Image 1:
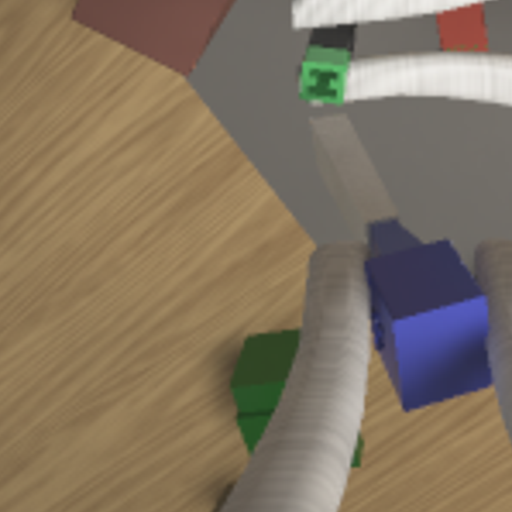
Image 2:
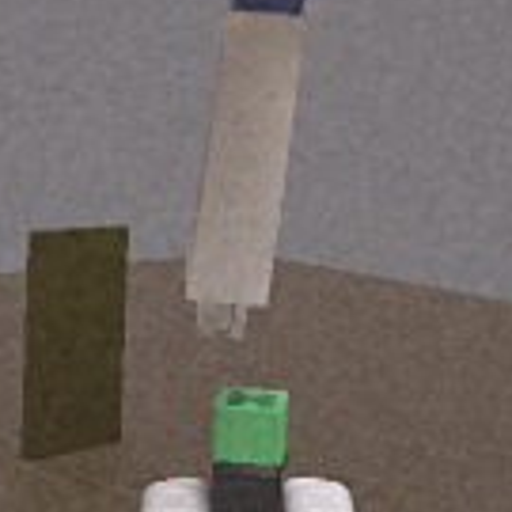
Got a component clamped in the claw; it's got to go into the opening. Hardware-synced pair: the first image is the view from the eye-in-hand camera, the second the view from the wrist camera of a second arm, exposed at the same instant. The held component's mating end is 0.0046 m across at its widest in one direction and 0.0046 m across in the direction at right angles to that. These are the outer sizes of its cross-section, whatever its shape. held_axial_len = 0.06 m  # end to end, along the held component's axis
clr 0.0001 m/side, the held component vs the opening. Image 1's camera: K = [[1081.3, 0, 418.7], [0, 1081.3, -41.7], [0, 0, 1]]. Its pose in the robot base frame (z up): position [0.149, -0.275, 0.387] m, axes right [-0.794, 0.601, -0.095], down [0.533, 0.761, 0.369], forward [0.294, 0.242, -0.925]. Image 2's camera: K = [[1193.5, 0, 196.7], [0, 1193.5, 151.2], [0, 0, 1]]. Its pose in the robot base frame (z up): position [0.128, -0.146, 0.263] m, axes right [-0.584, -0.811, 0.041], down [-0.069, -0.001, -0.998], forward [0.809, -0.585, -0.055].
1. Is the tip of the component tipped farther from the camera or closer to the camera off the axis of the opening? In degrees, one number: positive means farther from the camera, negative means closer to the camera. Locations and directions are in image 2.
+19.4
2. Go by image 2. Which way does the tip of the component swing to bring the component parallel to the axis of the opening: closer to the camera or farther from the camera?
closer
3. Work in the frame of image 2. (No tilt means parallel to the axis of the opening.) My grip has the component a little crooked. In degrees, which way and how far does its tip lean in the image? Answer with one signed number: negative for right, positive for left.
5.7°
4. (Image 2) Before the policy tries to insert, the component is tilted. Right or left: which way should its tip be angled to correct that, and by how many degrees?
Right, 5.7 degrees
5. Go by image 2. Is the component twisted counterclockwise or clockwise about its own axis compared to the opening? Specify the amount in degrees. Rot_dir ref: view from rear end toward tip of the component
Can't tell exactly from this view: somewhere between 7.0° counterclockwise and 36.0° counterclockwise. I'd look again from closer, or from another side.
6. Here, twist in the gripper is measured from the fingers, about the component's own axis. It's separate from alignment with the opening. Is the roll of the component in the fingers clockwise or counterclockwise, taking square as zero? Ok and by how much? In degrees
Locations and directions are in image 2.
Can't tell exactly from this view: somewhere between 2.0° counterclockwise and 31.0° counterclockwise. A closer look or another angle would help.
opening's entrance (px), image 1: (322, 83)
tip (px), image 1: (324, 128)
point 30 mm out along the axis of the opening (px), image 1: (298, 186)
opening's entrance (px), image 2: (252, 399)
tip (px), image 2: (219, 325)
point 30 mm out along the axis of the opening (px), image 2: (262, 118)
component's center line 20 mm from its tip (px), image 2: (244, 155)
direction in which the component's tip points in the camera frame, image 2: [-0.11, 0.89, 0.44]
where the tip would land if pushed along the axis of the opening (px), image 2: (216, 401)
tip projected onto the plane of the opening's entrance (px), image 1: (330, 102)
